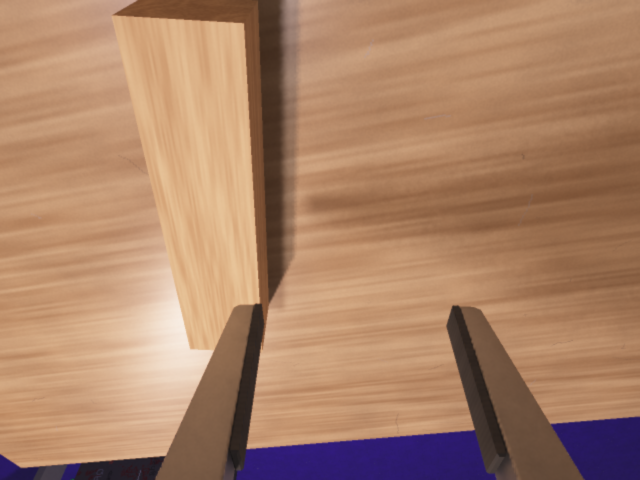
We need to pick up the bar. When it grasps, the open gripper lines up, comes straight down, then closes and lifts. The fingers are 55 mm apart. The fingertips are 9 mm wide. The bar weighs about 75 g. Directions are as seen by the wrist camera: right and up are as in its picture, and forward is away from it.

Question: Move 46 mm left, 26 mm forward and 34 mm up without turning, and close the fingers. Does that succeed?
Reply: Yes.

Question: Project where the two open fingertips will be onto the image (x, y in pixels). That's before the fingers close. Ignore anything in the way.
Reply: [144, 206] and [297, 207]

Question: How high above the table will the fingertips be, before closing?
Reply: 19 mm
